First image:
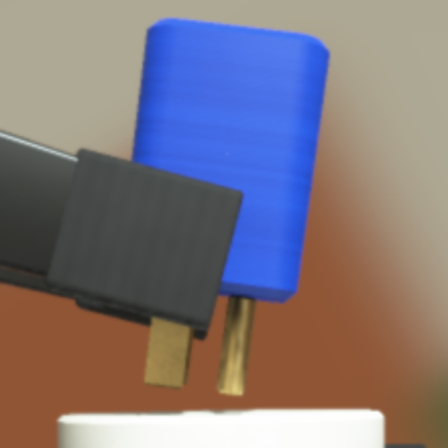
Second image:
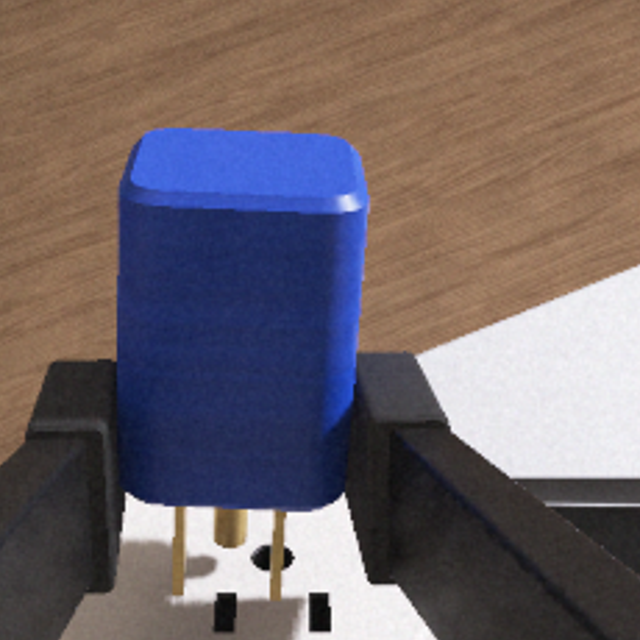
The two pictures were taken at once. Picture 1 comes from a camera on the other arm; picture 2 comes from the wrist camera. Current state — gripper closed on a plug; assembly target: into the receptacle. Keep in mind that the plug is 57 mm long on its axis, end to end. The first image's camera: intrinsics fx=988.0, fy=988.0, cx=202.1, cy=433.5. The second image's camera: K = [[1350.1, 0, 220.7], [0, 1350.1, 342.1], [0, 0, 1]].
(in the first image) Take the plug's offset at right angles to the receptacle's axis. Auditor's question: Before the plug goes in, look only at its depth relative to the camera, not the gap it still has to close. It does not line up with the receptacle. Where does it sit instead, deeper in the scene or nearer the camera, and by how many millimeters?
Deeper in the scene, 6 mm
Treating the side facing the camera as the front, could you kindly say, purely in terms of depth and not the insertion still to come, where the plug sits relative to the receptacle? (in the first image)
Behind it
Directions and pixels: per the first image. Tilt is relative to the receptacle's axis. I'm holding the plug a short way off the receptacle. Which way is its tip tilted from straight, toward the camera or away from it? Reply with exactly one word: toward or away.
away
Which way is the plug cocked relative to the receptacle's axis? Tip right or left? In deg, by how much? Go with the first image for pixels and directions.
Left, 8°
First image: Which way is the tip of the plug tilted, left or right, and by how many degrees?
Left, 8 degrees
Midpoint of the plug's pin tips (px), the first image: (195, 388)
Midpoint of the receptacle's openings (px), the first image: (196, 414)
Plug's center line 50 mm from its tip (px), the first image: (234, 91)
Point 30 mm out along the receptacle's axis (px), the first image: (194, 232)
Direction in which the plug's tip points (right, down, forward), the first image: [-0.13, 0.99, 0.11]
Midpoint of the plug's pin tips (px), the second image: (228, 564)
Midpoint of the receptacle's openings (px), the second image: (272, 586)
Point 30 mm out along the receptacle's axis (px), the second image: (269, 407)
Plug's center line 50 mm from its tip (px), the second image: (242, 214)
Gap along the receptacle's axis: 4 mm
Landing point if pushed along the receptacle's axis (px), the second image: (229, 588)
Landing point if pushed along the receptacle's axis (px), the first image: (196, 413)
